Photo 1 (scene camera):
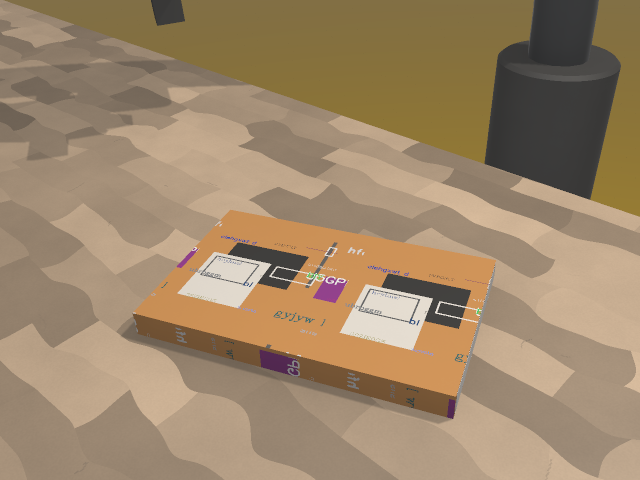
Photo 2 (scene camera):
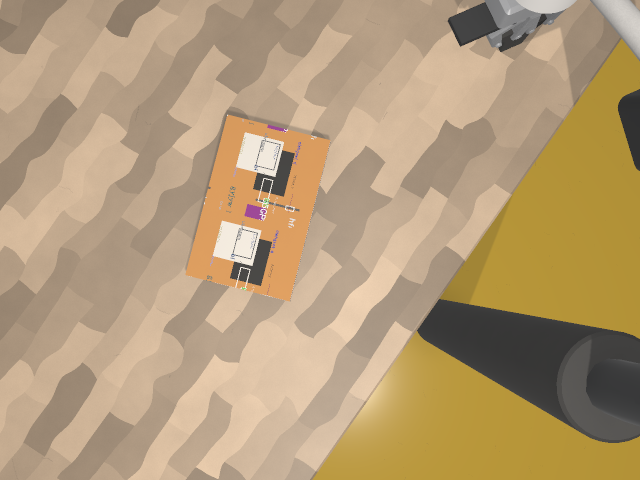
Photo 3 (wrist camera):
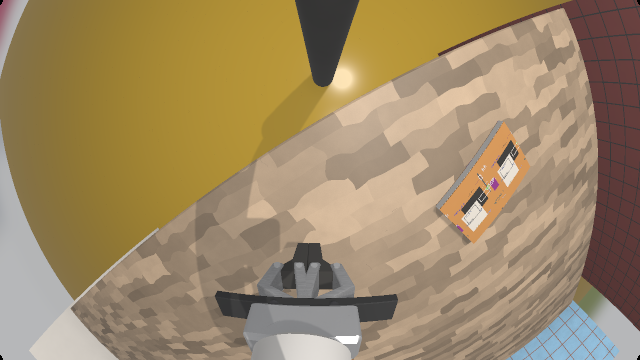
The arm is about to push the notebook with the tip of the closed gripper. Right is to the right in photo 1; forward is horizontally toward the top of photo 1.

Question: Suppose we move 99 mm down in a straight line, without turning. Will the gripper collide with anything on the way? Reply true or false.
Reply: true
